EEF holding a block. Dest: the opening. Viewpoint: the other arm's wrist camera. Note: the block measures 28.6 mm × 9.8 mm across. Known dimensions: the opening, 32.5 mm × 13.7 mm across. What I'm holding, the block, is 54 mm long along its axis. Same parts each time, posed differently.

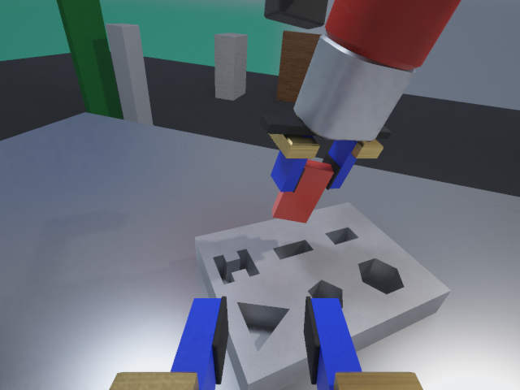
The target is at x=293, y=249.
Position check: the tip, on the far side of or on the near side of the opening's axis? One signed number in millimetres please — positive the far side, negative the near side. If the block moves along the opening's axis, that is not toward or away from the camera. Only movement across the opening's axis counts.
7.2
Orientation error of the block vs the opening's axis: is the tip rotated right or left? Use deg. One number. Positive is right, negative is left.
-13
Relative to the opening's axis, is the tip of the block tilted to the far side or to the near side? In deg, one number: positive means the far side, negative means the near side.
4
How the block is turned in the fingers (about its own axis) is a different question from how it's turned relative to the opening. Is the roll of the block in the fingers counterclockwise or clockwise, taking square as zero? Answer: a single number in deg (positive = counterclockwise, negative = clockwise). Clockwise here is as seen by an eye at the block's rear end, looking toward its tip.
-21
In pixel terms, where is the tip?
x=288, y=216
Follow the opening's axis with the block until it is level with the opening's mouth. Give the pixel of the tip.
x=284, y=241
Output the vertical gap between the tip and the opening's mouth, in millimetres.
27.8 mm

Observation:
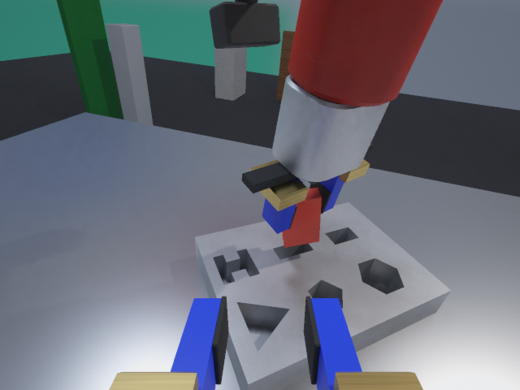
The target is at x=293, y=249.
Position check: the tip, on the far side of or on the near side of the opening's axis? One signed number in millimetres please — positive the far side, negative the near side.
-2.2
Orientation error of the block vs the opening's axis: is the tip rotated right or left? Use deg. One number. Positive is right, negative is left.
7
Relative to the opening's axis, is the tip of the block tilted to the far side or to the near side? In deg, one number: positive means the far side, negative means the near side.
16
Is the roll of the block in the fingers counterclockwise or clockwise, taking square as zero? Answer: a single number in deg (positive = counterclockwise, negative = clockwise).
-28
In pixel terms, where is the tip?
x=300, y=239
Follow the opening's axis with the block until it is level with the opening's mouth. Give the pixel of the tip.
x=298, y=252
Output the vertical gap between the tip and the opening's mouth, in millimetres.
13.8 mm

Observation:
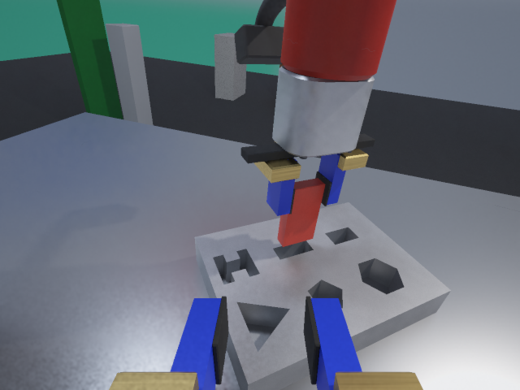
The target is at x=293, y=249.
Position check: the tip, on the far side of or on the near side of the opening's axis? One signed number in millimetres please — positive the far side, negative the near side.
0.0
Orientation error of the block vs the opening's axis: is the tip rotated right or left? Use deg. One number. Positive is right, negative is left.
0
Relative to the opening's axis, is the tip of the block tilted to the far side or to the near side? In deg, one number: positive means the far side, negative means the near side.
0
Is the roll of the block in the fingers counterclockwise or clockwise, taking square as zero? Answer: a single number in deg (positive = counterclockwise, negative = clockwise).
0
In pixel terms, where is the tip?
x=295, y=239
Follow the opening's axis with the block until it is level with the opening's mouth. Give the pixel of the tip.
x=293, y=249
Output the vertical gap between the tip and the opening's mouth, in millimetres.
11.3 mm

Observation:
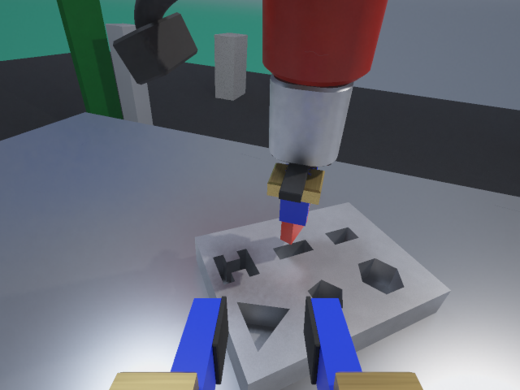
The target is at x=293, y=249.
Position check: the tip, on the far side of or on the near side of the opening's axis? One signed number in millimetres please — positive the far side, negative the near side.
3.1
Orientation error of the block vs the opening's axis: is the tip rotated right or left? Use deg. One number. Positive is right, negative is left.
2
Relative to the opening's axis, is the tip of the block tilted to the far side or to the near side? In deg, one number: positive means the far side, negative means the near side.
10
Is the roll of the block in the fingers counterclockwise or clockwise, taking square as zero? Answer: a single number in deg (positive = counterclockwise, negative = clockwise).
-17
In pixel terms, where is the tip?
x=294, y=230
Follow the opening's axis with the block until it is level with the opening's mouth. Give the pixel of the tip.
x=291, y=246
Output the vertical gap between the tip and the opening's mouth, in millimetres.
17.5 mm

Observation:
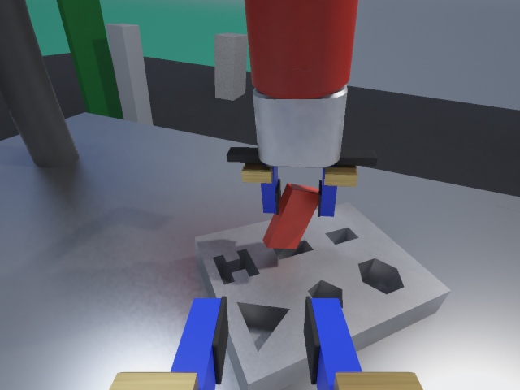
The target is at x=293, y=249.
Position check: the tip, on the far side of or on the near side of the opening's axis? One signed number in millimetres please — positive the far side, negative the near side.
-5.7
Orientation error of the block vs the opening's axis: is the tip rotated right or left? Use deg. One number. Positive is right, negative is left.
-14
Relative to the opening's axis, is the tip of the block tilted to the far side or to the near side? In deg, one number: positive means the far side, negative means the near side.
-12
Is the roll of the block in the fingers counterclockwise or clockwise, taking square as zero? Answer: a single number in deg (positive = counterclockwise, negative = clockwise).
35
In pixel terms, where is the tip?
x=279, y=245
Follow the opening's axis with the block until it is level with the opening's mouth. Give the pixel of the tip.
x=278, y=251
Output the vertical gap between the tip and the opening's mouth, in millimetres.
7.1 mm

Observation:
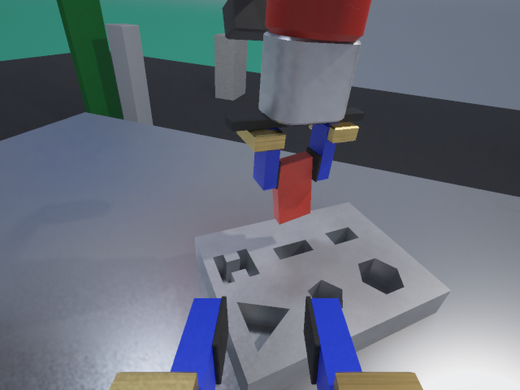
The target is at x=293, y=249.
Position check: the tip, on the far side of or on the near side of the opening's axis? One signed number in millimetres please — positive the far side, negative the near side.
8.5
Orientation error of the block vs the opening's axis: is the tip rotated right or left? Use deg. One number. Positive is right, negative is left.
7
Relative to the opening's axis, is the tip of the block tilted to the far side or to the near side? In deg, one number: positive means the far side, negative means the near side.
6
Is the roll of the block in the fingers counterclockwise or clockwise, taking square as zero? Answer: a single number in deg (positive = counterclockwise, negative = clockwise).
0
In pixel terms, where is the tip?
x=292, y=215
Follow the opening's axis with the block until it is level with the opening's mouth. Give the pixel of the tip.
x=288, y=241
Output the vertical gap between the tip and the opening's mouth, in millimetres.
28.3 mm

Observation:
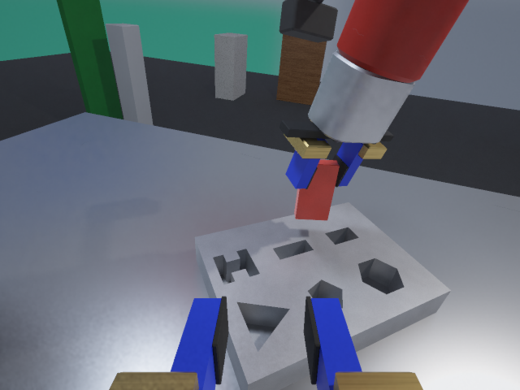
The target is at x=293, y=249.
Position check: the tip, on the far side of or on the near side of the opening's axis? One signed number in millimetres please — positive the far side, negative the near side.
27.3
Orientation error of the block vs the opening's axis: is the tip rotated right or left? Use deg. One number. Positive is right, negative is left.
1
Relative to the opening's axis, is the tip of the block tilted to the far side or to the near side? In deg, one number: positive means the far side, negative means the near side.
-2
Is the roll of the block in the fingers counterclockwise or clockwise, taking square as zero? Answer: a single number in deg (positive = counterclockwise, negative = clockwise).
-26
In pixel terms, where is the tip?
x=310, y=216
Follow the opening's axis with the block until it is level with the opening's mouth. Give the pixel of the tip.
x=307, y=231
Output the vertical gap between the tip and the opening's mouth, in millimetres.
16.9 mm

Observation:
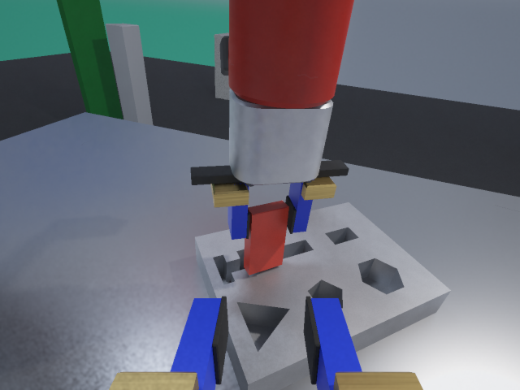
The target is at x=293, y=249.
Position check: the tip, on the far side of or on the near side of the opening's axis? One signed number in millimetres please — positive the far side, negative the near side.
-26.2
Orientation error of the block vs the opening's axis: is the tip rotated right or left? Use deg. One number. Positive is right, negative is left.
1
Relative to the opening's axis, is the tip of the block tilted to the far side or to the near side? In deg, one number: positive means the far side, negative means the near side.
-4
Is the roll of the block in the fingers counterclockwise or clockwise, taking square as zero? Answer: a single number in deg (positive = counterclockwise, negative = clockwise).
13
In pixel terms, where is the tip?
x=263, y=266
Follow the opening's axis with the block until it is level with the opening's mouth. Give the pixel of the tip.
x=262, y=268
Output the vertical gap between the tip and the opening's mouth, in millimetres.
2.2 mm
